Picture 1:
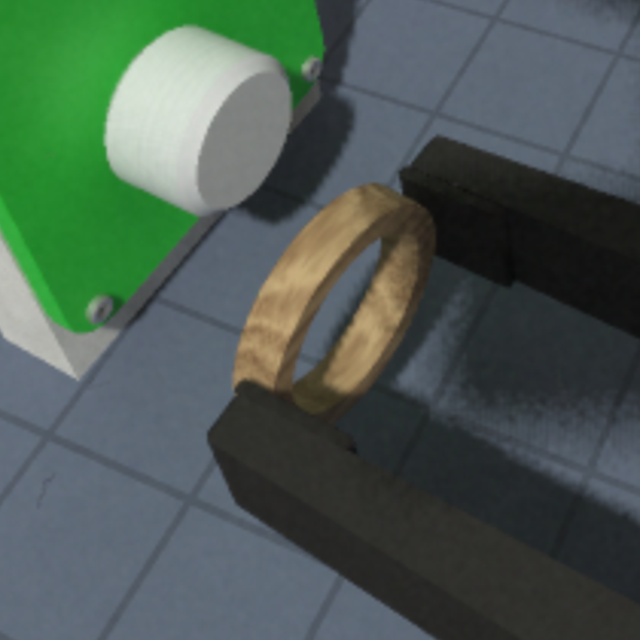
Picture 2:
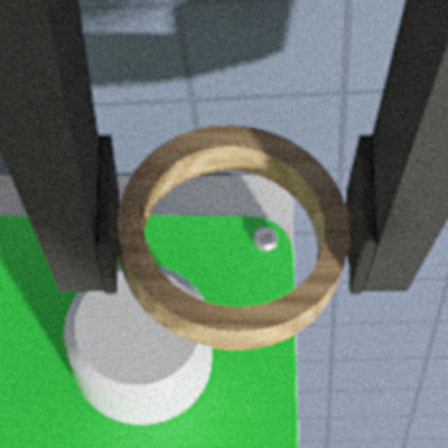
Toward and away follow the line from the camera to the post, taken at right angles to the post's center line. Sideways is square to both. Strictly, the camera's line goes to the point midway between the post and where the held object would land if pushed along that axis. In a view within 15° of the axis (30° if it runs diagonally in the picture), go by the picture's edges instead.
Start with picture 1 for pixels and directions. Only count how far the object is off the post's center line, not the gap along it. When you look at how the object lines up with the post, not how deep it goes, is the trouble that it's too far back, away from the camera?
No

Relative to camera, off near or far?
Near

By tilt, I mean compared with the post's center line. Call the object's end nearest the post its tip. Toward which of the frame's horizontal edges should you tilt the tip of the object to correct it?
Toward the bottom edge

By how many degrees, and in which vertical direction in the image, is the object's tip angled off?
5° up

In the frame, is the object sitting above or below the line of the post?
Below

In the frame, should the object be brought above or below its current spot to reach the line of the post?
Above

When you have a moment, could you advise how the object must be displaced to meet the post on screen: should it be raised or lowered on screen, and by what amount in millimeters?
Raised, 16 mm
